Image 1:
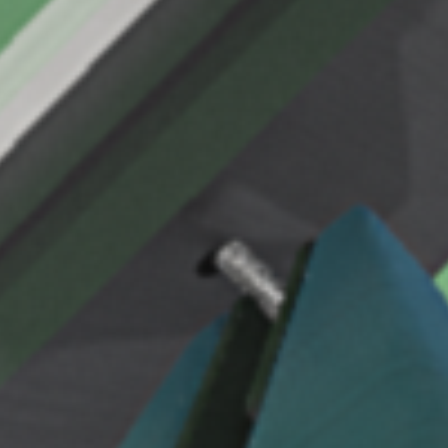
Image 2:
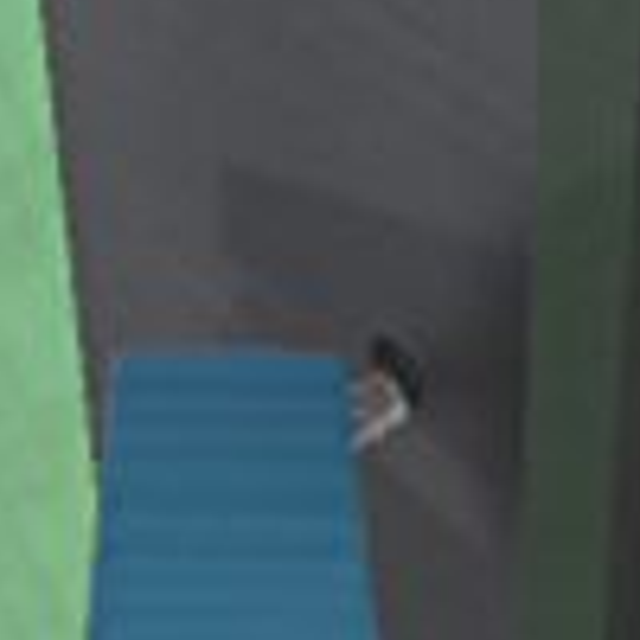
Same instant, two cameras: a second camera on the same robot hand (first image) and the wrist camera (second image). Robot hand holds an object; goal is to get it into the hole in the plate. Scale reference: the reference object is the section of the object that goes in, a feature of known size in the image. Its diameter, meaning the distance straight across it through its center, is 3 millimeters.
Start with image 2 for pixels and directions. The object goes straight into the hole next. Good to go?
No. Tilt the object's back end 5 degrees toward the top of the picture and 7 degrees to the near side, pivoting on its tip. Move the object 1 mm toward the top of the picture and 1 mm to the near side. Then push it straight in.
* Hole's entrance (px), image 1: [216, 261]
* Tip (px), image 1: [230, 253]
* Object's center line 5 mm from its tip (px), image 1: [264, 288]
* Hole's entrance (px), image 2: [395, 372]
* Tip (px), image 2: [389, 394]
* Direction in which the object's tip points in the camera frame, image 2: [0.80, -0.52, 0.30]
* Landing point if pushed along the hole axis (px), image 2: [394, 391]
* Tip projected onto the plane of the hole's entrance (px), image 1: [228, 250]
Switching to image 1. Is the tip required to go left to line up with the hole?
Yes
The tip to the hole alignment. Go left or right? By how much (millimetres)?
Left, 1 mm
